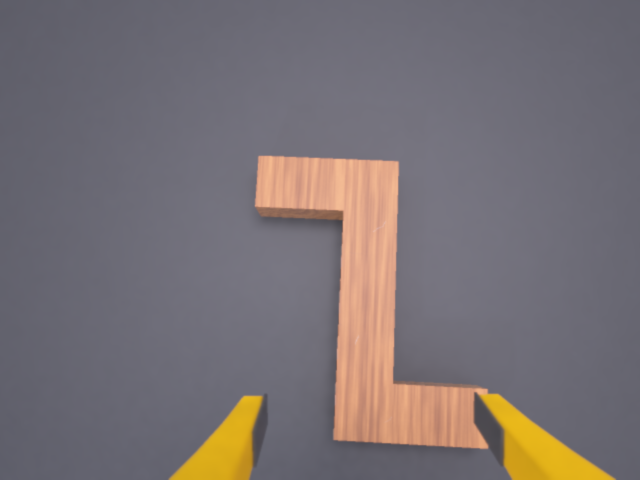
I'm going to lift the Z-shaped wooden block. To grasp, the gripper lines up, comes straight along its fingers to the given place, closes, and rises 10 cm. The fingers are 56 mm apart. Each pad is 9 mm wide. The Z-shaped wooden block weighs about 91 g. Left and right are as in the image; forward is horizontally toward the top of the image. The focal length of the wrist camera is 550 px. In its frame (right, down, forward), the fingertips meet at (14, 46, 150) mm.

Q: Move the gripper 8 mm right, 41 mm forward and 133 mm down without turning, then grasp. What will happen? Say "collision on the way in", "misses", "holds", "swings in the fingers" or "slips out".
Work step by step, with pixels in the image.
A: Open fingertips: (314, 295) and (421, 293)
Their height above the table: 14 mm
Way in: clear.
The fingers overlap it by 11 mm from their tips.
Width at the pads: 27 mm
Once gripped, the pads press on it head-on.
Weight: about 91 g
Center of mass: (366, 296)
The pads can hold that.
Answer: holds

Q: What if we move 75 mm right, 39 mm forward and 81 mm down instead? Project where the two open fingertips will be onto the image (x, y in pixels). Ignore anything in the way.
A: (467, 289) and (599, 288)

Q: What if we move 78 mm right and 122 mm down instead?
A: (456, 377) and (572, 376)

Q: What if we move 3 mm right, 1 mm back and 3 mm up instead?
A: (278, 413) and (489, 412)

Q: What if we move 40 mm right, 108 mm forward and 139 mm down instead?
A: (371, 174) and (473, 173)

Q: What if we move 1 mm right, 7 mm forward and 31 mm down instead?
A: (281, 375) and (450, 373)

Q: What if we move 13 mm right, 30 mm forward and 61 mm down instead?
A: (320, 308) and (463, 307)

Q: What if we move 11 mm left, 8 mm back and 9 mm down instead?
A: (233, 433) and (428, 432)

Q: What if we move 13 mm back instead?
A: (266, 460) and (475, 459)
